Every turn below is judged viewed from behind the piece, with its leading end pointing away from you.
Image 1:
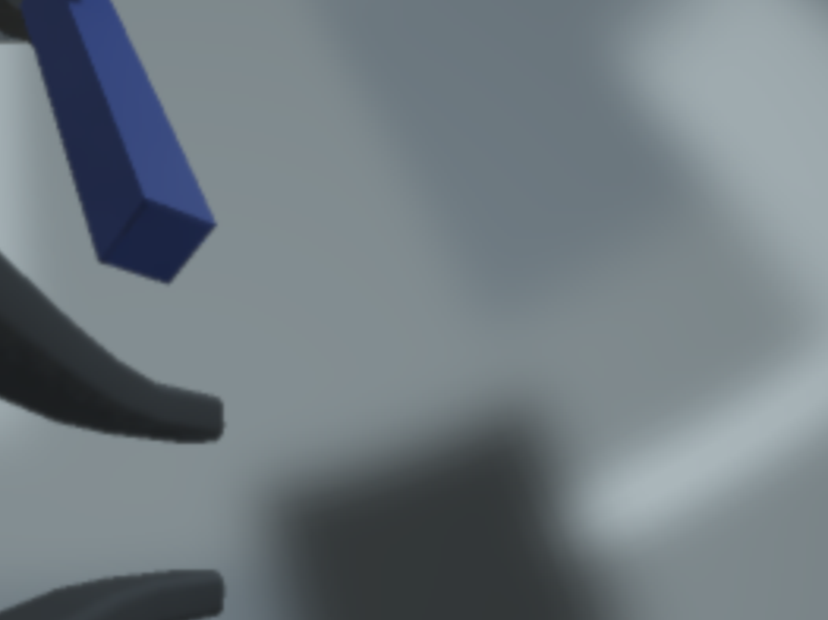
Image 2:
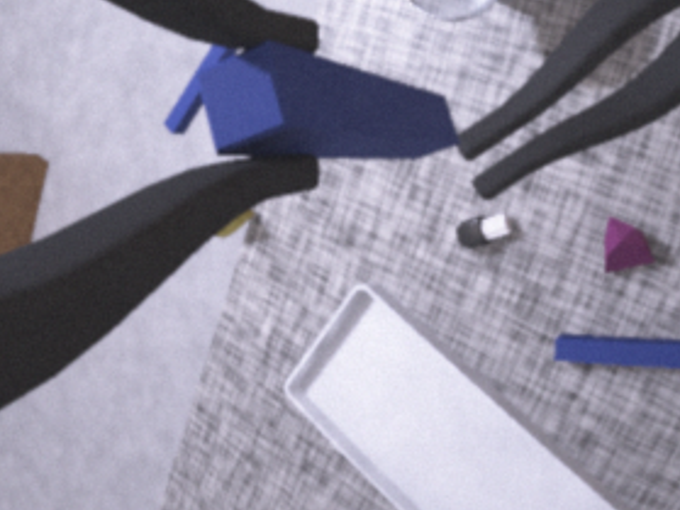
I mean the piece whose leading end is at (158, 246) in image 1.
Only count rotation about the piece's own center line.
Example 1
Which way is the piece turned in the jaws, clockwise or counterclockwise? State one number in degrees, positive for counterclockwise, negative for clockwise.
20
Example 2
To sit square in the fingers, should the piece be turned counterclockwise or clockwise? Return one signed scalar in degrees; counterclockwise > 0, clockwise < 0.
-20
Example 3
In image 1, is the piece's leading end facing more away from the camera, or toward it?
toward
